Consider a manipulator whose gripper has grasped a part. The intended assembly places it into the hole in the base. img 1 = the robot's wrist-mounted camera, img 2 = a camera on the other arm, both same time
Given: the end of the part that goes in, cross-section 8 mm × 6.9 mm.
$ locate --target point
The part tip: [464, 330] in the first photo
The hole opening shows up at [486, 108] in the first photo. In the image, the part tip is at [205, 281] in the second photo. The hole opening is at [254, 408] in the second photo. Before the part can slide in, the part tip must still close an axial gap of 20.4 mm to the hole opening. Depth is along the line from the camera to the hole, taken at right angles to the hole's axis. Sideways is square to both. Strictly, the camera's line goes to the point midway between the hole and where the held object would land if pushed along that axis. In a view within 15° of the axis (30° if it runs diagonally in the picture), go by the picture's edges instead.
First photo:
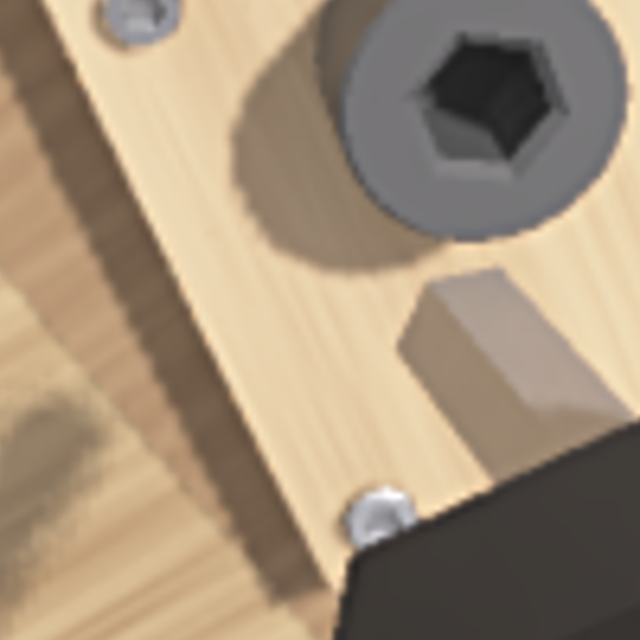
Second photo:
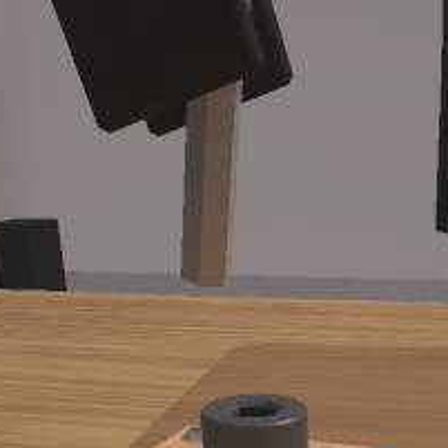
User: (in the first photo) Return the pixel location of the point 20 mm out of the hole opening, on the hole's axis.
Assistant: [565, 244]

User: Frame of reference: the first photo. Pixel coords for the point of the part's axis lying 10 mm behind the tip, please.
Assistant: [532, 413]

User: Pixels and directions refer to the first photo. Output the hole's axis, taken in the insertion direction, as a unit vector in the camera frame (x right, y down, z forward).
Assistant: [-0.29, -0.43, 0.85]

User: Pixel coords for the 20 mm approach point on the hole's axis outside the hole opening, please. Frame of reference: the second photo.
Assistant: [249, 283]

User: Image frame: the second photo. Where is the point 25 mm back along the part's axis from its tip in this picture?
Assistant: [214, 103]

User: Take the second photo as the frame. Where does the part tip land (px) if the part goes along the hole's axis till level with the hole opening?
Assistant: [213, 407]

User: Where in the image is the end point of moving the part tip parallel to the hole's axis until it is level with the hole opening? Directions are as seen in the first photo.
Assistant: [398, 181]

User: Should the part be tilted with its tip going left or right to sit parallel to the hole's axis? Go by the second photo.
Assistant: Right

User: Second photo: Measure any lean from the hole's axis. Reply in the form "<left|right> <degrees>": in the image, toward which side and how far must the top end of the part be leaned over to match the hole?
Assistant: left 6.3

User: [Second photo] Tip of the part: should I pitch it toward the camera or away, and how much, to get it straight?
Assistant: Toward, 4.3°

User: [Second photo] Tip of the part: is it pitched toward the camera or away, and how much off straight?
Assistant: Away, 4.3°

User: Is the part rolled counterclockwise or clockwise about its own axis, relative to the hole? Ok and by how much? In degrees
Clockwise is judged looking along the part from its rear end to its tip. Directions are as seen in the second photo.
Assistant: Counterclockwise, 12.8°

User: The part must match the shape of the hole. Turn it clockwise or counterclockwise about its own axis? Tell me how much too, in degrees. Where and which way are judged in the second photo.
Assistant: Clockwise, 12.8°
